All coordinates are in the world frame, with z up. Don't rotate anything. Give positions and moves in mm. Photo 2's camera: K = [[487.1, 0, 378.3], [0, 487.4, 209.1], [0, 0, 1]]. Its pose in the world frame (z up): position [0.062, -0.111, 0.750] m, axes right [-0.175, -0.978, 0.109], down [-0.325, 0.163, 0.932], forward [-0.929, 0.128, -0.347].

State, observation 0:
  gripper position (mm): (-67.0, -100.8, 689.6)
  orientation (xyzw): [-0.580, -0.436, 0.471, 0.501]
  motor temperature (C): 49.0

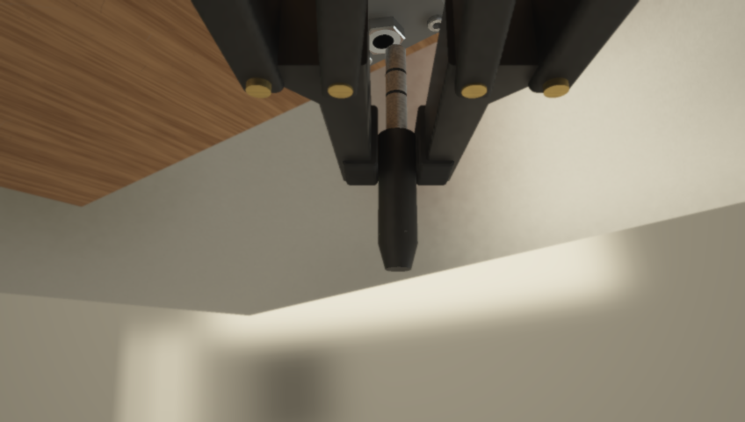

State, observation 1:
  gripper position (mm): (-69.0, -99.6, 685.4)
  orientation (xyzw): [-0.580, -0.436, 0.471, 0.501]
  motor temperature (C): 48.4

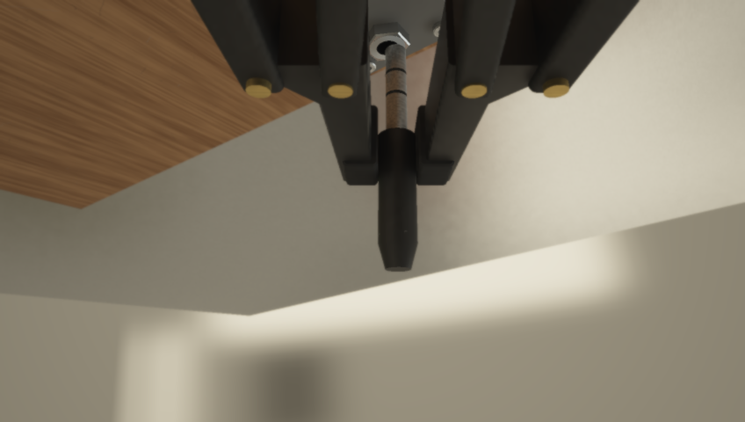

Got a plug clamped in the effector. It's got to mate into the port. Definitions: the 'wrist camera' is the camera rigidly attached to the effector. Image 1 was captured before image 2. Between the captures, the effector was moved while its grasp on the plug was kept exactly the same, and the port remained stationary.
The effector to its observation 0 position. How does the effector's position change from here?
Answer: (2.0, -1.2, 4.2)
